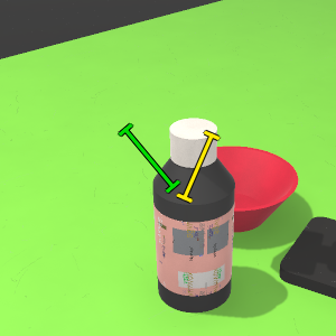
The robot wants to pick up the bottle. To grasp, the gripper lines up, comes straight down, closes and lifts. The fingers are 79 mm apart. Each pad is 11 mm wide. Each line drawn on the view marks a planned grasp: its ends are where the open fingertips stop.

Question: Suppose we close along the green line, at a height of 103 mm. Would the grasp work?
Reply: No
